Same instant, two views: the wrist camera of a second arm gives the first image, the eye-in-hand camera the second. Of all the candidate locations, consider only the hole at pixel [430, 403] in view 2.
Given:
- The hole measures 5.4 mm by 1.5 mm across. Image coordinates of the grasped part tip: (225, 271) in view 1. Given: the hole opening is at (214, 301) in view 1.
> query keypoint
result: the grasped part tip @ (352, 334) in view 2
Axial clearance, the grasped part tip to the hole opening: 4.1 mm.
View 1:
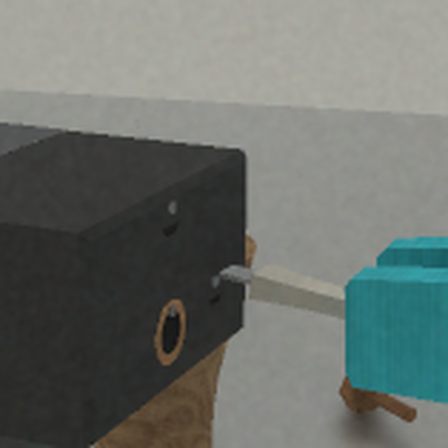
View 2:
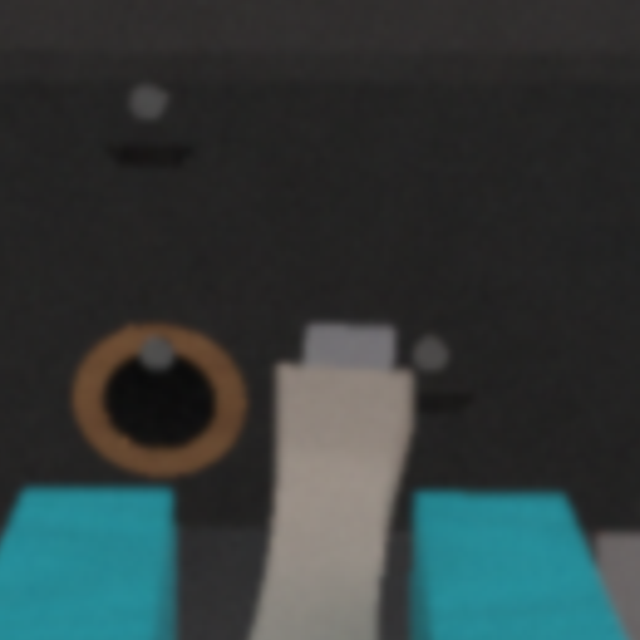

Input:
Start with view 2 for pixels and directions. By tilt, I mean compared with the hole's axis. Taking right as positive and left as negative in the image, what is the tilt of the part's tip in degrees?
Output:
3°

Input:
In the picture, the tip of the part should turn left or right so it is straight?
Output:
left

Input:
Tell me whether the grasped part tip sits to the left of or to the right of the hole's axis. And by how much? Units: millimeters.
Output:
5 mm left

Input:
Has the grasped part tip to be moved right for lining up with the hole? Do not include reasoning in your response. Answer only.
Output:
yes

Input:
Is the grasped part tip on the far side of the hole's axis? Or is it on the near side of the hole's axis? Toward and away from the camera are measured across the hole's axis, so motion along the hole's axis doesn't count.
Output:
near side

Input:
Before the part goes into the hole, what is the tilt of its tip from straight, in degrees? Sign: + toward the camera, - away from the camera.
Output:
+5°

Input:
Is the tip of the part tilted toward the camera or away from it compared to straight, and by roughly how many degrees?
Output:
Toward the camera, 5°

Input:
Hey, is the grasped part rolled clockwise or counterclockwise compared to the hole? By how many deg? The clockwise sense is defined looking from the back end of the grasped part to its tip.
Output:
1° clockwise

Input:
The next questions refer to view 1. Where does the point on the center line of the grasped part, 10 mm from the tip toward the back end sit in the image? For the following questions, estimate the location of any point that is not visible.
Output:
(282, 286)

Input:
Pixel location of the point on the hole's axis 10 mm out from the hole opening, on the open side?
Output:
(269, 310)

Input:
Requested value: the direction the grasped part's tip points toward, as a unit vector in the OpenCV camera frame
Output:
[-0.88, -0.26, 0.40]

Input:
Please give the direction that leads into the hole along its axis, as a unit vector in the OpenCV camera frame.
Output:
[-0.91, -0.16, 0.39]

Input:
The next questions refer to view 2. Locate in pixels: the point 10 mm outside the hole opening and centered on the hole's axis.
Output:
(433, 499)

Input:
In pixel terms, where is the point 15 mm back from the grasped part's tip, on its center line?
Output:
(332, 505)

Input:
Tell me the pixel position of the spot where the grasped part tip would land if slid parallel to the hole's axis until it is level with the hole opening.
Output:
(353, 299)

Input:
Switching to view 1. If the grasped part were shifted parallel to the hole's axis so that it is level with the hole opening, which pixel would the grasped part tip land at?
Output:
(202, 268)

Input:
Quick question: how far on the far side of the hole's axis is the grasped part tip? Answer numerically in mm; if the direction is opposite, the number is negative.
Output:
-7

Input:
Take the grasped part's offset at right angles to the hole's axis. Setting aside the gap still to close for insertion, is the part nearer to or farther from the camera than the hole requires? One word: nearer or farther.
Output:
nearer

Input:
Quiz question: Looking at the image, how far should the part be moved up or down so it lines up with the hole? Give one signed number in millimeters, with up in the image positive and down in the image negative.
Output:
-5 mm

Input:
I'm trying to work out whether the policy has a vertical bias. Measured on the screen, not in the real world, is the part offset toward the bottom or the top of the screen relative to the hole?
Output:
Top
